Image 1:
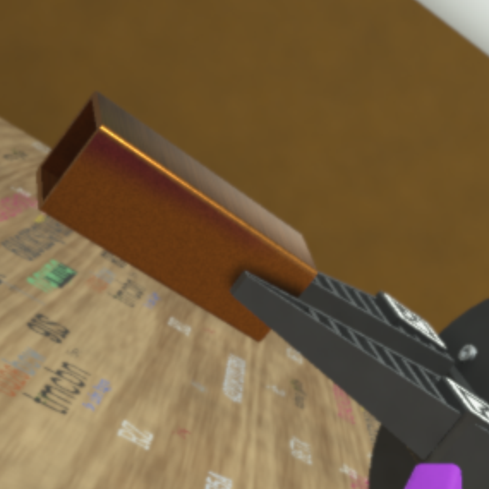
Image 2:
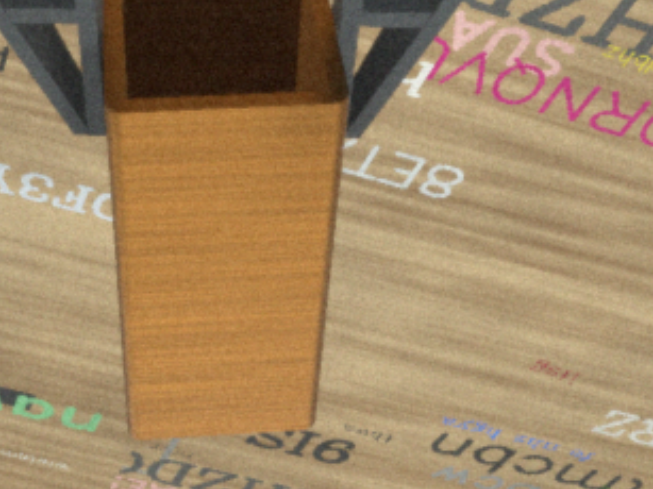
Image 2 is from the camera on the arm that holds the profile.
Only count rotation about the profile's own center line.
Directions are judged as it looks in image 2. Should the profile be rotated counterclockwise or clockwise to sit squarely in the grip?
Clockwise
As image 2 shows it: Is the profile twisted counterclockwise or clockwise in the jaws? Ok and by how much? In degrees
Counterclockwise, 4.7 degrees
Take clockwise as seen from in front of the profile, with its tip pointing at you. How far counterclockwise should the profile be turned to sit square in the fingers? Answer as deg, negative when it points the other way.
4.7
